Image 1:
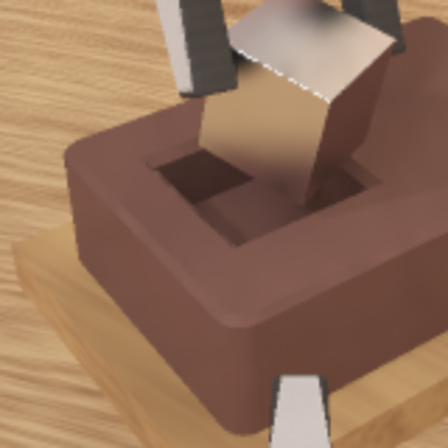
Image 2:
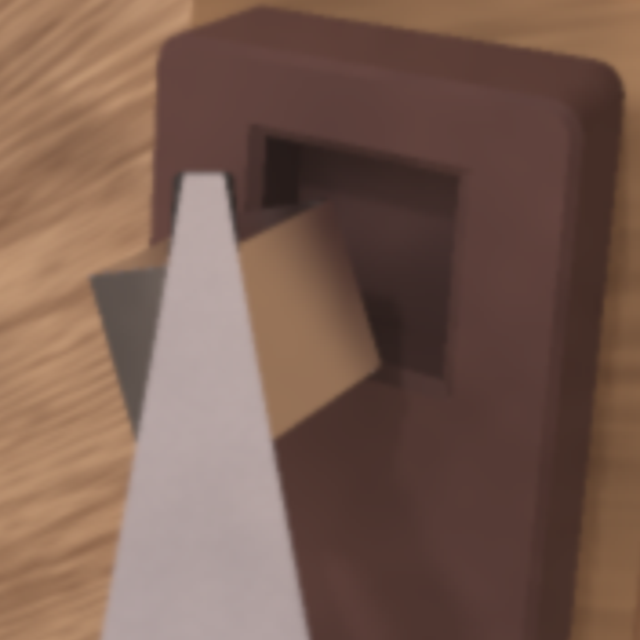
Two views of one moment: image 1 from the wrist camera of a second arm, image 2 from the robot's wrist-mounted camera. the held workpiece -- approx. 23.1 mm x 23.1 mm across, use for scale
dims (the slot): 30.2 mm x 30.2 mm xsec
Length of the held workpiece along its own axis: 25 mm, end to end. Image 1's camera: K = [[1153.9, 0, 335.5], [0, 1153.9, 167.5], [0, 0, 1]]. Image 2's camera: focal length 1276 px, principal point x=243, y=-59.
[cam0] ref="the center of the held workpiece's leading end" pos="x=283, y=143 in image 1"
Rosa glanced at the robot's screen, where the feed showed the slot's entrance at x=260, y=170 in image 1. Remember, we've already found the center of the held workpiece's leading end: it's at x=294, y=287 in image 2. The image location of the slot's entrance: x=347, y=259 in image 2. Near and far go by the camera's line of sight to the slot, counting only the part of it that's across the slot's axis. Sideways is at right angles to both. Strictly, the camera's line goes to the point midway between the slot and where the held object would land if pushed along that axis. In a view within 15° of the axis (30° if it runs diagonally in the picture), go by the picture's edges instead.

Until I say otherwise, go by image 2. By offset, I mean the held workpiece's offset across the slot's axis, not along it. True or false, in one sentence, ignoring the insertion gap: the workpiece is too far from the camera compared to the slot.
True, it is too far from the camera.

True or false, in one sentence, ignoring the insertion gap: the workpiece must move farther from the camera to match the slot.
False, it must not move farther from the camera.

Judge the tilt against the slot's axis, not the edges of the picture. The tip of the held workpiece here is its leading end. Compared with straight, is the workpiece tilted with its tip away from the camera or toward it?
It's tilted with its tip toward the camera.

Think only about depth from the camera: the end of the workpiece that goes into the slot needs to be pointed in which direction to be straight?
Away from the camera

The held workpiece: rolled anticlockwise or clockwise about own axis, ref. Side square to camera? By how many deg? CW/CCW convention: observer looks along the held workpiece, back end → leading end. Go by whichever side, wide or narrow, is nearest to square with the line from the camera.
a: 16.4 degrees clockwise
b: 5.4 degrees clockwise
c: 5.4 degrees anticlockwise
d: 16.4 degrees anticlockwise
a

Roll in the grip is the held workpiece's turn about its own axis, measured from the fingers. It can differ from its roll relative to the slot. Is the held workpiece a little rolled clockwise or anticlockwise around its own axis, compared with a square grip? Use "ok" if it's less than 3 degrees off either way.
anticlockwise

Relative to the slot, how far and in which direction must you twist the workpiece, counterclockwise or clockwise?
Twist it 23.3° clockwise.

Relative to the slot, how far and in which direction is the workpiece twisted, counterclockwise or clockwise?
It's twisted 23.3° counterclockwise.
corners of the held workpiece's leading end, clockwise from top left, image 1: x=198, y=145, x=266, y=86, x=364, y=141, x=302, y=206
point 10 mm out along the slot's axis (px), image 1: x=258, y=127
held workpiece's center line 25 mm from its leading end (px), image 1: x=307, y=39
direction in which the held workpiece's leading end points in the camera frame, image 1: [-0.20, 0.71, 0.68]
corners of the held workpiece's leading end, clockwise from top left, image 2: x=215, y=216, x=331, y=198, x=381, y=365, x=260, y=370
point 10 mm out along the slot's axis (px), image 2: x=318, y=283
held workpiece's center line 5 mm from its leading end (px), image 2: x=271, y=300
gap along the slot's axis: 0.0079 m
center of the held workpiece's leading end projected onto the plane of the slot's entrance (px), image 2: x=317, y=268
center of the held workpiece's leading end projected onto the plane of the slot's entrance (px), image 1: x=284, y=177
